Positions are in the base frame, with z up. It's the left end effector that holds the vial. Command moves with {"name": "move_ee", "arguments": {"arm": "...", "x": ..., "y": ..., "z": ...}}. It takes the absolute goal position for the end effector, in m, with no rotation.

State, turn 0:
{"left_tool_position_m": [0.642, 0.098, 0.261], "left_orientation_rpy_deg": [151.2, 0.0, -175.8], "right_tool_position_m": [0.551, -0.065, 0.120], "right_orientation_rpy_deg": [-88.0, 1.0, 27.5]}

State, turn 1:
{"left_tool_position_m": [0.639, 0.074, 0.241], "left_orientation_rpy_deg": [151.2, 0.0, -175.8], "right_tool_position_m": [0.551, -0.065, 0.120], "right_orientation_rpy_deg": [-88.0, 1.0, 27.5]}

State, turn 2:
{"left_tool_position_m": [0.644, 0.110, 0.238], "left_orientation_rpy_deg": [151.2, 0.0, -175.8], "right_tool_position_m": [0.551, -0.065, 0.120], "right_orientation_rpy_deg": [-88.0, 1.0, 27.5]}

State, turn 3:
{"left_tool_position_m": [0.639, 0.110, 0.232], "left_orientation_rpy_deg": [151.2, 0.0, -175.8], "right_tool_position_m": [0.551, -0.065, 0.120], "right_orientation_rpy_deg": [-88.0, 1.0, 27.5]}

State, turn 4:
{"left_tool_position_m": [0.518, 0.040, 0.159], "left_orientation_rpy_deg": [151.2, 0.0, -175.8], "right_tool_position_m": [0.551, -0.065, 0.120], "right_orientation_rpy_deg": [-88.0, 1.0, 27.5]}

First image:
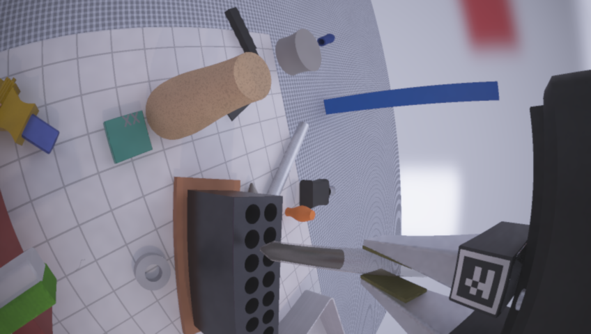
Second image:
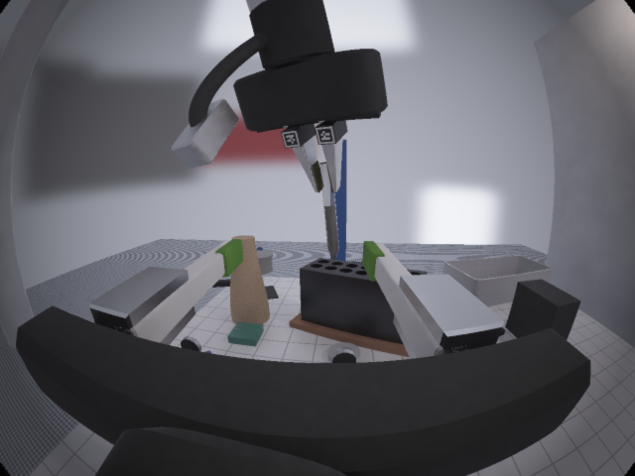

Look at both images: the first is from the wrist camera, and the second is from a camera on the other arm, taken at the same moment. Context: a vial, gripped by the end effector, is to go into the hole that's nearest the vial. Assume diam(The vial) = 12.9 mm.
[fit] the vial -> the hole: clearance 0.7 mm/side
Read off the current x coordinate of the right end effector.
0.551

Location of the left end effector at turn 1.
[0.639, 0.074, 0.241]
